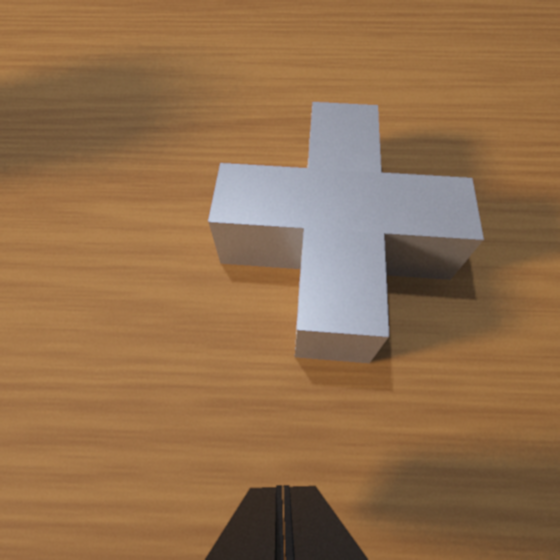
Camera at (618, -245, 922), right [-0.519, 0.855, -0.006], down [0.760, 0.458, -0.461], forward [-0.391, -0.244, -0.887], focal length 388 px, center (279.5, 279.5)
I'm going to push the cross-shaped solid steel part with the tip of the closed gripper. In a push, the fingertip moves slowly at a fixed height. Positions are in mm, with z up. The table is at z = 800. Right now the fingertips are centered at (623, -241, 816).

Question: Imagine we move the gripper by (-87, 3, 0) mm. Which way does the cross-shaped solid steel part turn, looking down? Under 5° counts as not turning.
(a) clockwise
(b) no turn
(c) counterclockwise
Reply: c

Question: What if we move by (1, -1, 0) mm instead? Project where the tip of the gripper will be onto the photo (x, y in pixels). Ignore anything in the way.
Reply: (276, 514)
